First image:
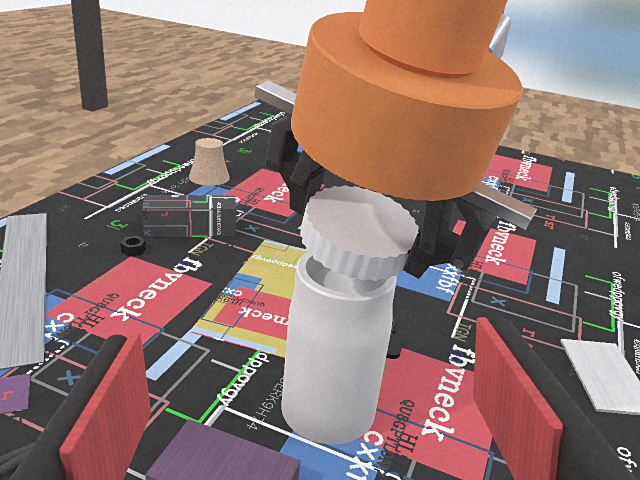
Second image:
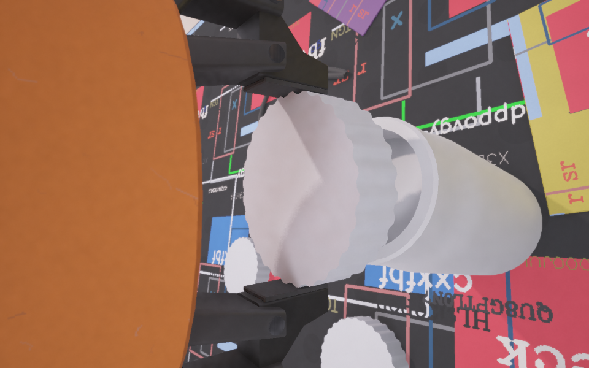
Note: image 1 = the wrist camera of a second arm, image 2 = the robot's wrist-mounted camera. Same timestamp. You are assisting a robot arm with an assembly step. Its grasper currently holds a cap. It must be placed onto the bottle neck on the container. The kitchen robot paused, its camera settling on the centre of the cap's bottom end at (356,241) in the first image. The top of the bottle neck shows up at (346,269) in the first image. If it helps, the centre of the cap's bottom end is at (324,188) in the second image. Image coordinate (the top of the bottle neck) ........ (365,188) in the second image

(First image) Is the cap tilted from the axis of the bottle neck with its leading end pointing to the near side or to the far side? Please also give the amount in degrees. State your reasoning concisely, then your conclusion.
Leading end at (356,241)
10 mm back along its center line: (361,225)
If it were straight, that would be at (358,222)
The difference has a component of 1.3 px to the near side
At about 0.98 px/mm, that's 1.3 / 0.98 = 1.3 mm
Its back end leans asin(1.3 / 10) = 7° that way, so its leading end points to the far side
Final answer: far side, 7 deg

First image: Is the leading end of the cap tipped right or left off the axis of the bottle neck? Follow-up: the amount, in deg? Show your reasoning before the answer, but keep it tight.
Leading end at (356,241)
10 mm back along its center line: (361,225)
If it were straight, that would be at (358,222)
The difference has a component of 3.1 px right
At about 2.16 px/mm, that's 3.1 / 2.16 = 1.4 mm
Its back end leans asin(1.4 / 10) = 8° that way, so its leading end points left
Final answer: left, 8 deg

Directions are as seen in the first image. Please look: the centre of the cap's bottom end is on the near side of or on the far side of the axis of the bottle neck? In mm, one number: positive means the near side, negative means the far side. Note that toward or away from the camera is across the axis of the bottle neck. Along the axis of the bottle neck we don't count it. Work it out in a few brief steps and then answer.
The first image: leading end at (356,241), bottle neck at (346,269)
The second image: leading end at (324,188), bottle neck at (365,188)
Let g be the gap along the axis, d the offset away from the first image's camera, and s the offset to the right in the first image
s ≈ 2.6 mm
In the first image it looks 13.7 mm out along the axis: 0.85 g + 0.53 d = 13.7
In the second image it looks 11.7 mm out along the axis: 0.63 g - 0.63 d - 0.44 s = 11.7
Solving: g = 17.8 mm, d = -2.6 mm
Final answer: +2.6
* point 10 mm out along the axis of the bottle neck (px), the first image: (349,252)
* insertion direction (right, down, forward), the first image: [-0.10, 0.87, 0.48]
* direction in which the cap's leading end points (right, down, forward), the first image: [-0.22, 0.77, 0.60]
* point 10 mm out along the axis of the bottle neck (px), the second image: (345,182)
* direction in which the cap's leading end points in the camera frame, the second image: [0.81, 0.00, 0.59]
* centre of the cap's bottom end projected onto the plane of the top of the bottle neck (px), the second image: (360,197)
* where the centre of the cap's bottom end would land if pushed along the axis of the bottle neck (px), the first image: (351,273)

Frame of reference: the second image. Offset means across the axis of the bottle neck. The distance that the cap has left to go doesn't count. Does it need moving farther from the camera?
No.

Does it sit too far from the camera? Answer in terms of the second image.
Yes.

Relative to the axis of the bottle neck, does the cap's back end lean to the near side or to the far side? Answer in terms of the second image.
far side

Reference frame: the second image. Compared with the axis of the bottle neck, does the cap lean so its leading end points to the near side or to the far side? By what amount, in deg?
near side, 2 deg
